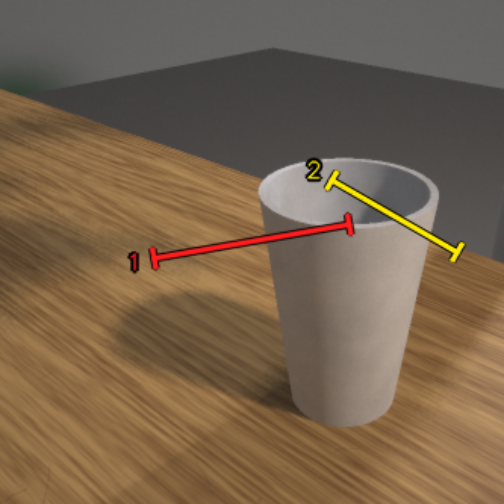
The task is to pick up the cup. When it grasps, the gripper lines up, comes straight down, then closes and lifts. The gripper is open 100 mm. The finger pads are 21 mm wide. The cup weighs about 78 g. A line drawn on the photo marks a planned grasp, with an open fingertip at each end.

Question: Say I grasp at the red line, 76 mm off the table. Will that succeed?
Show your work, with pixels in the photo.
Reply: Open fingertips: [154, 258] and [349, 224]
Way in: a finger hits the cup at [357, 159].
Answer: No.
